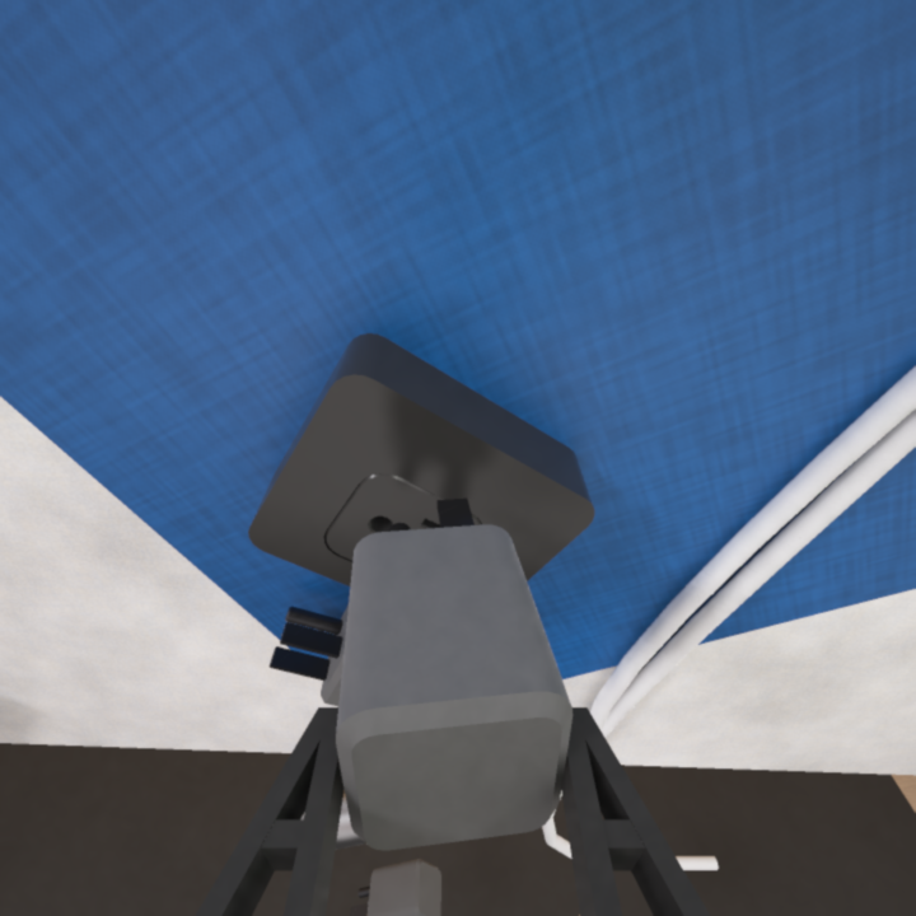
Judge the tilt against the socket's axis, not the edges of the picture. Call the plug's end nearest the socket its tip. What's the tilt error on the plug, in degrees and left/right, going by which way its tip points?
5° left
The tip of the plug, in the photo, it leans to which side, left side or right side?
left
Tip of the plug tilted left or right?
Left
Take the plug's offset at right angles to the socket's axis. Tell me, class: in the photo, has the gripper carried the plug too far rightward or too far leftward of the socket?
It has carried it too far rightward.
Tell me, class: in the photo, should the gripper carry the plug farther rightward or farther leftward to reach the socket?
It should carry it farther leftward.
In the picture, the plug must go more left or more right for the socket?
More left
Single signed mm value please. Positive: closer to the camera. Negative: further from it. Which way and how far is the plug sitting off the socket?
10.5
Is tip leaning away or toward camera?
away
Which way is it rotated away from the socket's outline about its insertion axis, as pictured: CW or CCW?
CCW
